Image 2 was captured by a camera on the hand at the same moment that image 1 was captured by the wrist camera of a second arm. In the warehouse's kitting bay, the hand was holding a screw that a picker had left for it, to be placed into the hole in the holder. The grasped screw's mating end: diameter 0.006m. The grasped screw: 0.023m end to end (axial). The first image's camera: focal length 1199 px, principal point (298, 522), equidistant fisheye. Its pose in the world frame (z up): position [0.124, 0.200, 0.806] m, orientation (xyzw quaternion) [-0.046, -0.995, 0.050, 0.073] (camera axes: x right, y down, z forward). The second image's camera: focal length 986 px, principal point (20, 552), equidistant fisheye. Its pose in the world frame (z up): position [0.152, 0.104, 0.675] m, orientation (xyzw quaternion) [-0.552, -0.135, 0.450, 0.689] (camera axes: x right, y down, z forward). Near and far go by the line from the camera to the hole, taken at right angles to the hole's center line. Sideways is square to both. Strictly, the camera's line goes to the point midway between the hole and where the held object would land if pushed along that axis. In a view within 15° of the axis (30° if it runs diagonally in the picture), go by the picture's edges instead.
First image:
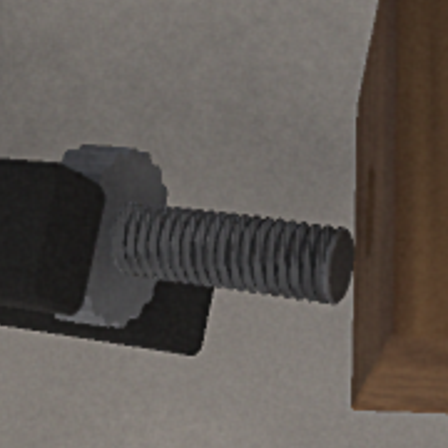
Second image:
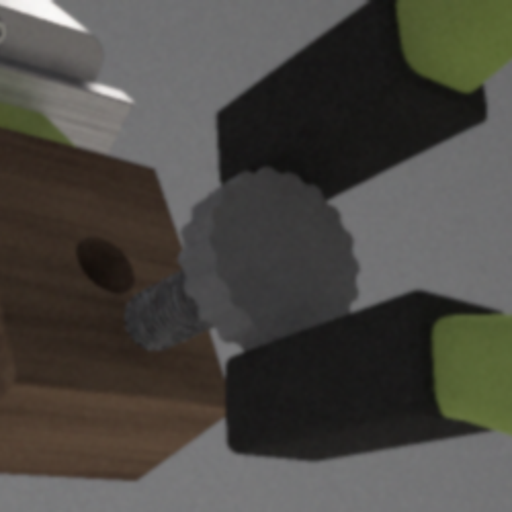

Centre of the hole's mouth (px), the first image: (369, 209)
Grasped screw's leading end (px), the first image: (342, 266)
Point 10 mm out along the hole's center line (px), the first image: (222, 204)
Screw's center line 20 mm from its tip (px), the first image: (105, 235)
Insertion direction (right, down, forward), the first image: [1.00, 0.03, 0.03]
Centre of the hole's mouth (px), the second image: (105, 264)
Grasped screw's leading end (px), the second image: (150, 321)
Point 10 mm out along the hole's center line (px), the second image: (165, 204)
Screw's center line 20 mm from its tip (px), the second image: (269, 263)
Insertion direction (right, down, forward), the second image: [-0.49, 0.37, 0.79]
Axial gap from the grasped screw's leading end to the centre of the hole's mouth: 1.4 mm
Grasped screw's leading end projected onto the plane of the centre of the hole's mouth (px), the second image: (142, 329)
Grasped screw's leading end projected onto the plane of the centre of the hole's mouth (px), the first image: (360, 267)
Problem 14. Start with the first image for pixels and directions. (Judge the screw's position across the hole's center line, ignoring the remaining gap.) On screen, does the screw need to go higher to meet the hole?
Yes
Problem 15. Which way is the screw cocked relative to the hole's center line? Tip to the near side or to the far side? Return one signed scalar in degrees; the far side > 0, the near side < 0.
-22
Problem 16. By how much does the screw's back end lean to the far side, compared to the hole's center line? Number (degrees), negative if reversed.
+22
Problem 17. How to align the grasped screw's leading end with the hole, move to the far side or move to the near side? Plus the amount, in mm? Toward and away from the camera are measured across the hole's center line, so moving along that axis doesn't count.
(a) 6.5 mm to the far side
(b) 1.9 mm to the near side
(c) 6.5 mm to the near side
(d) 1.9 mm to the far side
c
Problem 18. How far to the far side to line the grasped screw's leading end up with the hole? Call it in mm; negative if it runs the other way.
-6.5
